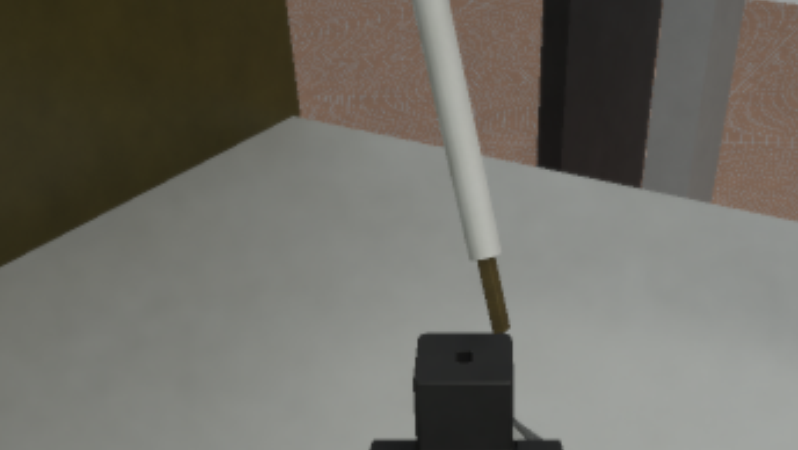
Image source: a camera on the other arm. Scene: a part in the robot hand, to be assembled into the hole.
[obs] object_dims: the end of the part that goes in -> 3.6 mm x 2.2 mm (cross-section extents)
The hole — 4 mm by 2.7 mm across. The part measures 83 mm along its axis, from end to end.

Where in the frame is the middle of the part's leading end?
[501, 330]
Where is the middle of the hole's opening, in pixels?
[464, 356]
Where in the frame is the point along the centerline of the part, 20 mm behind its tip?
[475, 208]
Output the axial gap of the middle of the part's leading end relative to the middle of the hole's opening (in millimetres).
4.9
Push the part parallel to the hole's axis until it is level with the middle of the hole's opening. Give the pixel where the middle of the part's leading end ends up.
[501, 356]
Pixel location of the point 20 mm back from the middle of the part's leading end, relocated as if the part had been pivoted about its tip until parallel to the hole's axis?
[503, 213]
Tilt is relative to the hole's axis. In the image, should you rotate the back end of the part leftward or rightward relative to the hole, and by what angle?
Rightward, 12°
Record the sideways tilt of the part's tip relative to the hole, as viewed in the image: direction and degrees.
Right, 12°
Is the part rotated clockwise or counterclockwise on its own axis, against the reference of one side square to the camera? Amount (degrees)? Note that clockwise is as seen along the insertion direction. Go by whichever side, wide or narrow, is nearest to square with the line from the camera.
Can't tell exactly from this view: probably between 36 deg clockwise and 15 deg counterclockwise. A closer look or another angle would help.
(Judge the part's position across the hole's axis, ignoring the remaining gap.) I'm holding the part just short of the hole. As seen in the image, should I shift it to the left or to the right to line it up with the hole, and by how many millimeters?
To the left, 6.3 mm
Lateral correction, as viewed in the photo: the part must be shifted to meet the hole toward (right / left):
Left
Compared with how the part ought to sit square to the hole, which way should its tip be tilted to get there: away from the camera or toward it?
Away from the camera
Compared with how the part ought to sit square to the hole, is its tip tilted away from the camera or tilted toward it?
Toward it
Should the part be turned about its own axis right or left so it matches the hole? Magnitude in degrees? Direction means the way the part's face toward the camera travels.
Hard to tell from this view: somewhere between 9 deg right and 60 deg right. A closer look or another angle would help.
